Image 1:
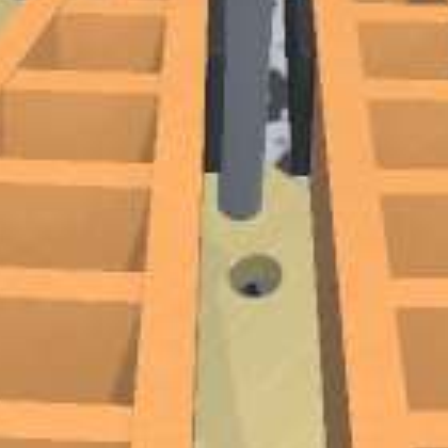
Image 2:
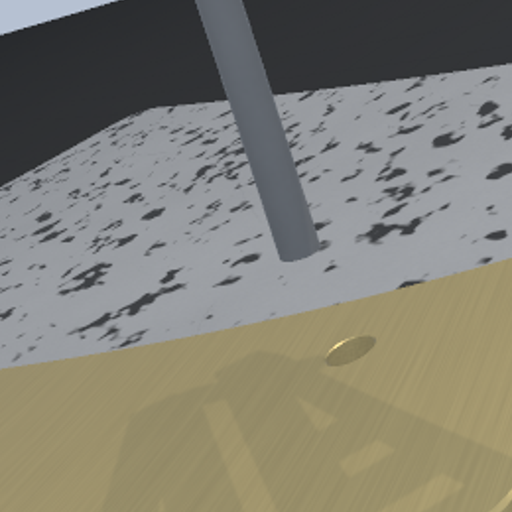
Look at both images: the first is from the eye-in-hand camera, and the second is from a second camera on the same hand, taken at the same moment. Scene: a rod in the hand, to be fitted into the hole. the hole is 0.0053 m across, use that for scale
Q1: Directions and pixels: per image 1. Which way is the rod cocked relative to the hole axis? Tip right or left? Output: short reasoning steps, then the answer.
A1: Tip at (239, 203)
20 mm back along its center line: (245, 62)
If it were straight, that would be at (214, 61)
The difference has a component of 30.4 px right
At about 11.78 px/mm, that's 30.4 / 11.78 = 2.6 mm
Its back end leans asin(2.6 / 20) = 7° that way, so its tip points left
=> Left
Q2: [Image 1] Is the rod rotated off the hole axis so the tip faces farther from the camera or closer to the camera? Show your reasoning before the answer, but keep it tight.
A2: Tip at (239, 203)
20 mm back along its center line: (245, 62)
If it were straight, that would be at (214, 61)
The difference has a component of 4.9 px closer to the camera
At about 8.72 px/mm, that's 4.9 / 8.72 = 0.6 mm
Its back end leans asin(0.6 / 20) = 2° that way, so its tip points farther from the camera
=> Farther
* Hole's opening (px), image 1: (255, 275)
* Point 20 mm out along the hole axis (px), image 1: (233, 147)
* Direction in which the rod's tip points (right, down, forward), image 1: [-0.02, 0.74, 0.67]
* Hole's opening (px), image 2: (350, 350)
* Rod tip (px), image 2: (300, 252)
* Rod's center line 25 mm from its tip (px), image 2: (221, 9)
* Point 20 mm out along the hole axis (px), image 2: (268, 179)
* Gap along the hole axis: 11.9 mm
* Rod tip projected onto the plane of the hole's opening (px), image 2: (348, 351)
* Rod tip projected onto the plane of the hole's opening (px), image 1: (252, 276)
